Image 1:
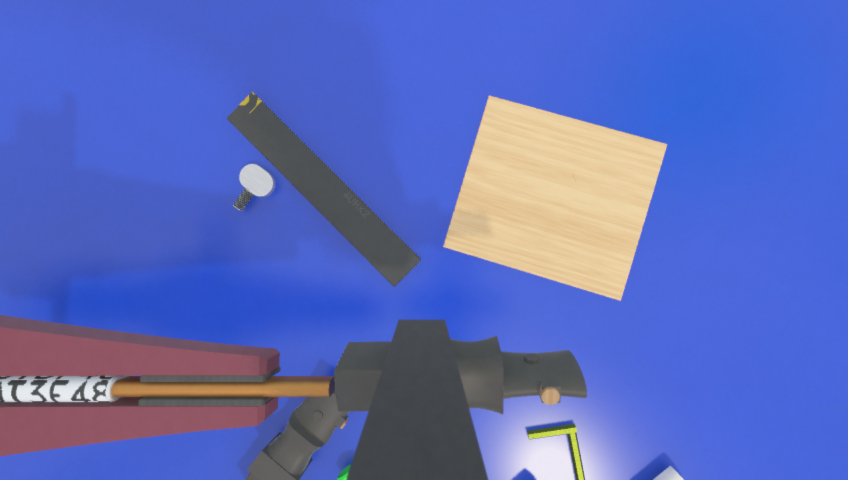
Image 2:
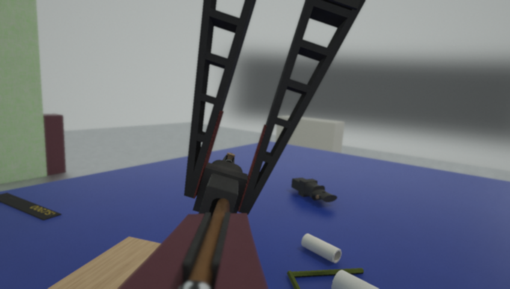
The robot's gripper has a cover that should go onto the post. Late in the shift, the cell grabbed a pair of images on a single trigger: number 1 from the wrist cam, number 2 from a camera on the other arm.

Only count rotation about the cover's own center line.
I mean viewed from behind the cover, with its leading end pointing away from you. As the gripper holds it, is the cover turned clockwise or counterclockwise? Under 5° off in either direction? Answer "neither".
neither
